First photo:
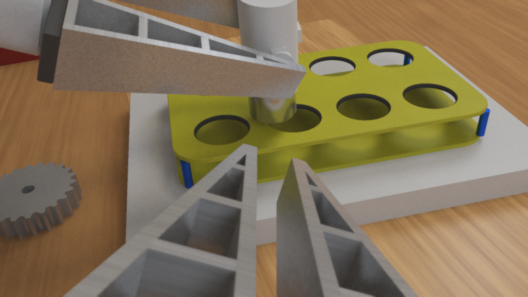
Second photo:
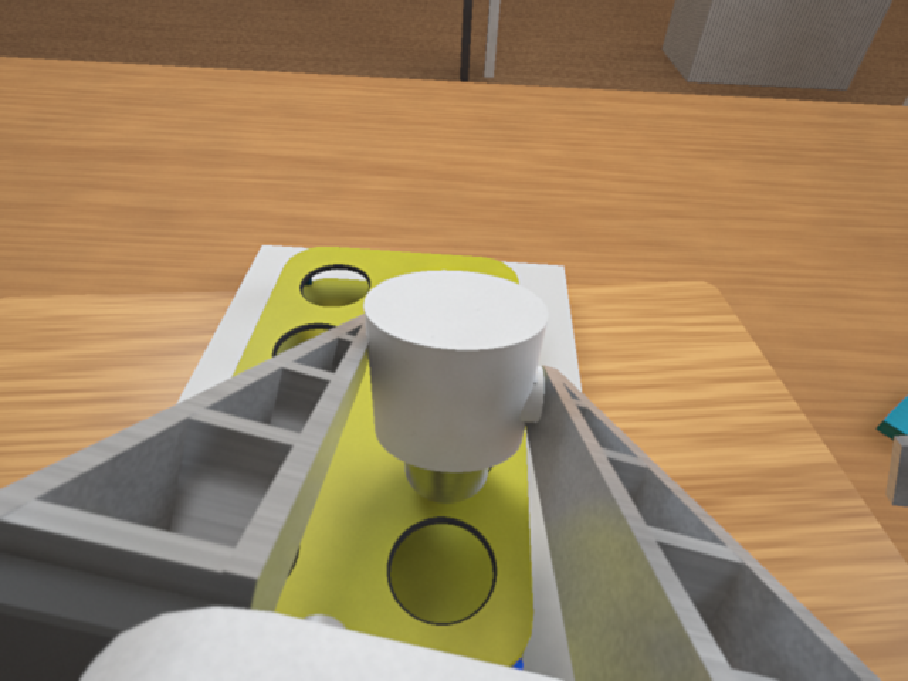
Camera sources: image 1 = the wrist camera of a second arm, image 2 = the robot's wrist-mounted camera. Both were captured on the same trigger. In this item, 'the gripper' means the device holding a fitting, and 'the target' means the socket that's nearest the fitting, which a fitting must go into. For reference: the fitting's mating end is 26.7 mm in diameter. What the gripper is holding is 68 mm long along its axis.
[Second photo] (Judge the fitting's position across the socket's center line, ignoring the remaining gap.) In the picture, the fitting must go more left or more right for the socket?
More right

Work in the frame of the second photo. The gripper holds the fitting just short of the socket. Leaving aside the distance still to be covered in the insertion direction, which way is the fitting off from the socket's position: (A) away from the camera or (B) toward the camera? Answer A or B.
B

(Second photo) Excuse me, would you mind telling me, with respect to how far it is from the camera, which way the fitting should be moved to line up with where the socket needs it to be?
Farther from the camera

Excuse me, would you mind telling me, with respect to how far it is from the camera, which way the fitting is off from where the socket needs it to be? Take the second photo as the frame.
Too near the camera
